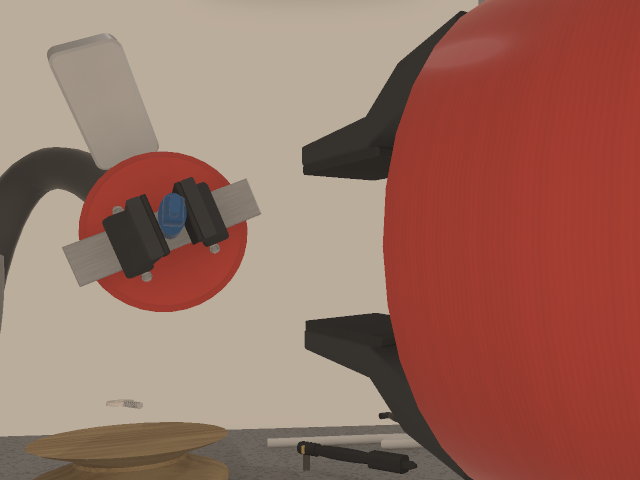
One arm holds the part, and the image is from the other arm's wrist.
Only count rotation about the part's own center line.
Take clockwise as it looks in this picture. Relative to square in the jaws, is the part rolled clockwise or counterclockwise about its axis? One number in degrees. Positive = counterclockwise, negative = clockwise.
-25
